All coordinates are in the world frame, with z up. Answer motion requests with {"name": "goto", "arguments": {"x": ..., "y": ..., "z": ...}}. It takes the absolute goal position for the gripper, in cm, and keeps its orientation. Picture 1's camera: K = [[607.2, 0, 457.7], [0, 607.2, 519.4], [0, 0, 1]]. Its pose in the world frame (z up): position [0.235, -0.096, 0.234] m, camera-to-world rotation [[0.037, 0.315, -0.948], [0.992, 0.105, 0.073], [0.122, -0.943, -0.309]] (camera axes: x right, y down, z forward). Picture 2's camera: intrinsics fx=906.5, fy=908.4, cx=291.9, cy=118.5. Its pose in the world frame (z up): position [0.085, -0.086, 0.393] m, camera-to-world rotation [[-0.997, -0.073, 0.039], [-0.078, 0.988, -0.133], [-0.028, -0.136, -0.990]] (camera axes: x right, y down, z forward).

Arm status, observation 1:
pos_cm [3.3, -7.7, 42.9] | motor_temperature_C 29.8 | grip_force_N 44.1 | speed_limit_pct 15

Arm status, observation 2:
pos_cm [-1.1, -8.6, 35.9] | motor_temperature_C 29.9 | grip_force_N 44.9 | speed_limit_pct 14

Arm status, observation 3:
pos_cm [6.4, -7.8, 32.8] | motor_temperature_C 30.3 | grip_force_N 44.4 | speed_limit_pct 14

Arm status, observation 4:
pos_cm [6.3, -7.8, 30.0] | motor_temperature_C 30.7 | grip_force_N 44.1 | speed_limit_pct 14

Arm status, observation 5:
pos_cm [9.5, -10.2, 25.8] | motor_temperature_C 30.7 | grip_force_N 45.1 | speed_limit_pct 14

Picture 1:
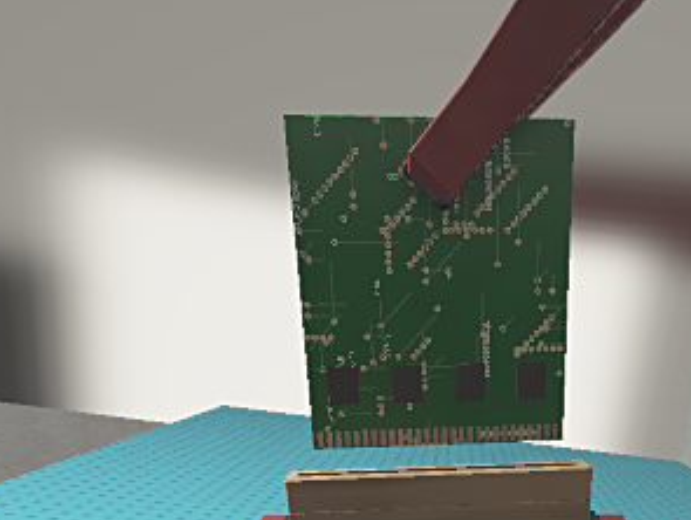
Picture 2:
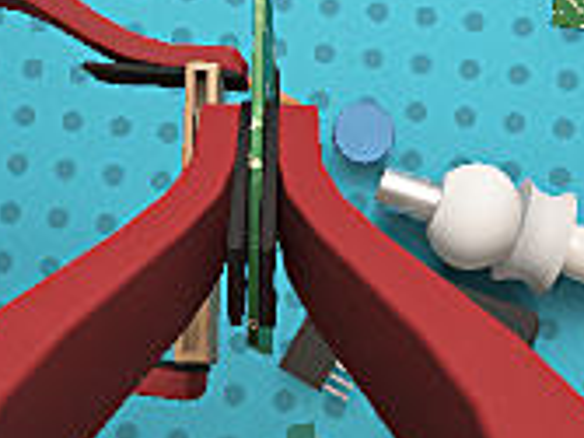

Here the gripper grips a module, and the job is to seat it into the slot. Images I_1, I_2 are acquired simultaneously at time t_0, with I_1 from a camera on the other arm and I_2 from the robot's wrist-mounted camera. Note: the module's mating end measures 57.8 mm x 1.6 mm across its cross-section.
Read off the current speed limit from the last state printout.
14%
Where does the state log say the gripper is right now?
[9.5, -10.2, 25.8]
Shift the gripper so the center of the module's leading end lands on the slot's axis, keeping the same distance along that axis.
{"name": "goto", "arguments": {"x": 11.1, "y": -10.2, "z": 25.8}}
